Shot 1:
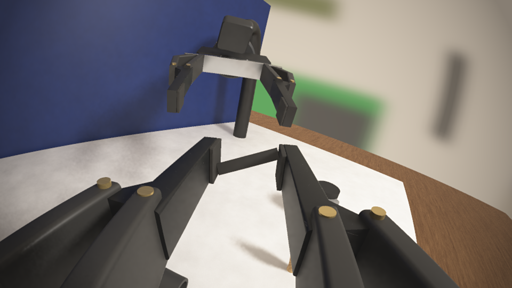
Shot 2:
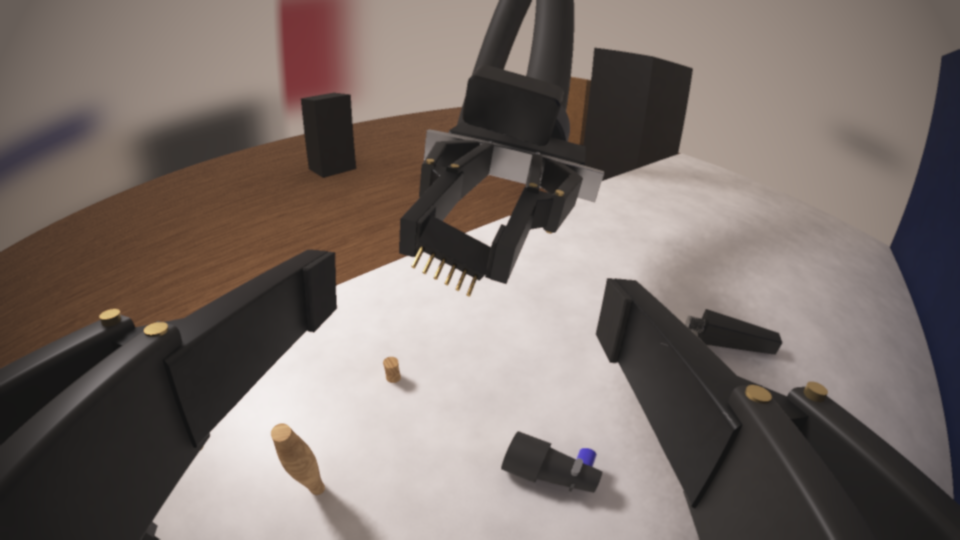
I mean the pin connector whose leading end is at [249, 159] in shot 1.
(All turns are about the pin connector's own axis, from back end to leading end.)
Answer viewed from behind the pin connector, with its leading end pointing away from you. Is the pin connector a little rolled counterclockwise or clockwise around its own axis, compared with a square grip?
Counterclockwise
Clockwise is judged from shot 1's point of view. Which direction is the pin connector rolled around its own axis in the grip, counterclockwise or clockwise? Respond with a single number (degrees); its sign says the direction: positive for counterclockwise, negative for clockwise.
+20
